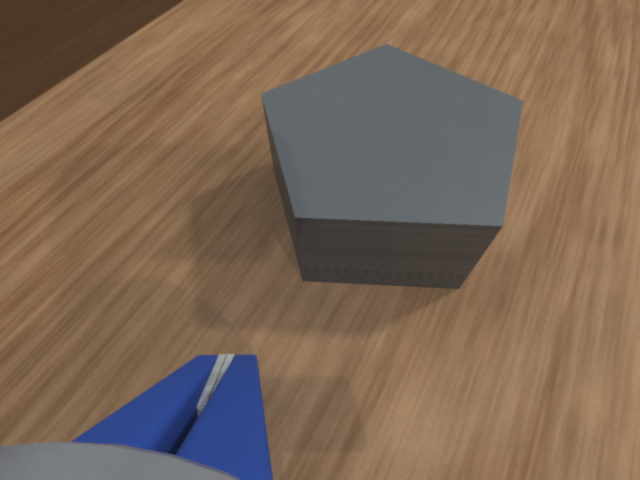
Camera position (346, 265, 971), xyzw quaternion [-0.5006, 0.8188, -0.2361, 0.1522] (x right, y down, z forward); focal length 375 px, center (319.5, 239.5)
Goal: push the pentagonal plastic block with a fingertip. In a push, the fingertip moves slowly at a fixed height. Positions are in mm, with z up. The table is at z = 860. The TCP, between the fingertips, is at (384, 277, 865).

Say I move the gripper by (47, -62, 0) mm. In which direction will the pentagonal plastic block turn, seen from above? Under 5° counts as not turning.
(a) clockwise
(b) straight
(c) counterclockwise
a

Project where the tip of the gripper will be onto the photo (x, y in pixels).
(341, 172)

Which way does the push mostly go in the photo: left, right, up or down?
up

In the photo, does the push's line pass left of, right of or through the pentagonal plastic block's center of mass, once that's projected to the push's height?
Left of it
